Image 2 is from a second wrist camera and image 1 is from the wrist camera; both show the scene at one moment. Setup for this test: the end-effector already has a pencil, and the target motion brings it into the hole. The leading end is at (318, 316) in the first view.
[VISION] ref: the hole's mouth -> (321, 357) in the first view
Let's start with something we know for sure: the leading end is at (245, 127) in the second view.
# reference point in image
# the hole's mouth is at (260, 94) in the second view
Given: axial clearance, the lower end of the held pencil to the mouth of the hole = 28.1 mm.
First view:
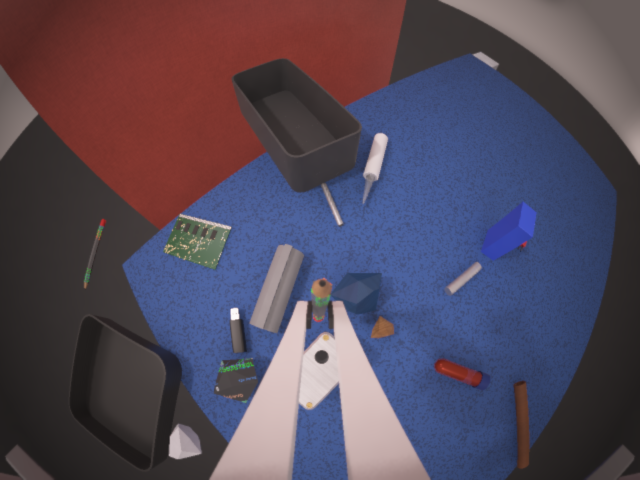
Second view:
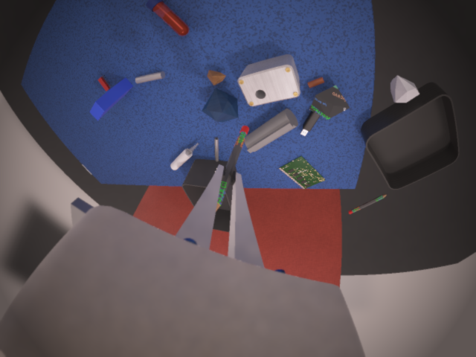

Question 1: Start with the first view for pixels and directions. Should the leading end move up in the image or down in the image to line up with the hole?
down
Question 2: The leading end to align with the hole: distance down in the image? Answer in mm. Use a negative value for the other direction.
34
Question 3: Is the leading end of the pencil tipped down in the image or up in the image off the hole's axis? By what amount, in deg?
down, 1 deg
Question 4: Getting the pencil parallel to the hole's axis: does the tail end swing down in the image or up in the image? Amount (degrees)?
down, 1 deg
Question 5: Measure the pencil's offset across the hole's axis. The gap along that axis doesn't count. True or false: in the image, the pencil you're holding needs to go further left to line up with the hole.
False
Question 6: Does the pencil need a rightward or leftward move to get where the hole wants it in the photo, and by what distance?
Rightward, 3 mm
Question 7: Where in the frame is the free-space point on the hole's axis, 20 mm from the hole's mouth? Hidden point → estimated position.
(321, 358)
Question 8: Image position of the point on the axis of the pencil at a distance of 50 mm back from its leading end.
(319, 307)
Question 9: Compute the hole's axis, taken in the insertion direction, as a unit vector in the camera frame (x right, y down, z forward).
[0.00, 0.37, 0.93]
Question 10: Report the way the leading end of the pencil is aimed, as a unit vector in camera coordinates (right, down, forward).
[-0.02, 0.39, 0.92]
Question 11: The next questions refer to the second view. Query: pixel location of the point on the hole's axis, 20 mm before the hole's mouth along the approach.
(257, 102)
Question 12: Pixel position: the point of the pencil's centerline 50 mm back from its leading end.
(233, 158)
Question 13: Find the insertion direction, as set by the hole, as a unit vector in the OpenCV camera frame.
[0.24, -0.78, 0.59]
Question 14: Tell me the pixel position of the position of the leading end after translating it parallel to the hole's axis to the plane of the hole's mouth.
(250, 115)
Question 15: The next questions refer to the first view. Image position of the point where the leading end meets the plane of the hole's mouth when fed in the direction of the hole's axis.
(318, 319)
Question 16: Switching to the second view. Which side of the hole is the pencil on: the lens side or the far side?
the far side
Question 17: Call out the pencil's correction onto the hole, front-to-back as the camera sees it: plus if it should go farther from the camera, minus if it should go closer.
-34 mm
